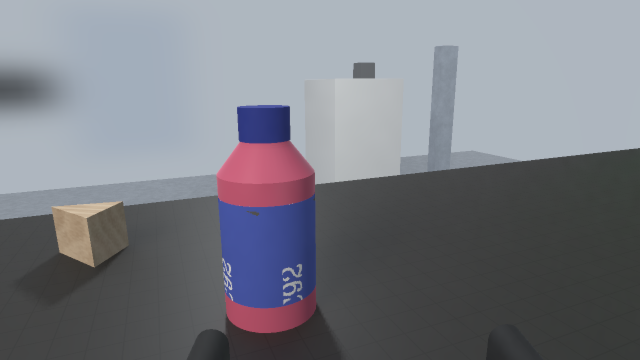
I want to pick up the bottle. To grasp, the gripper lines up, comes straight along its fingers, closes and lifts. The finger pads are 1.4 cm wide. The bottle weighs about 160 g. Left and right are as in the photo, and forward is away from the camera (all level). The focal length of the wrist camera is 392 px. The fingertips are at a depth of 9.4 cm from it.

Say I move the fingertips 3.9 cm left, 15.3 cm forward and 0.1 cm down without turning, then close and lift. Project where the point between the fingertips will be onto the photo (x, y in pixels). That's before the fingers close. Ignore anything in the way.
(271, 187)

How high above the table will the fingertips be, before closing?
6.8 cm

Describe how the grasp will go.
It's held firmly, and lifts cleanly.
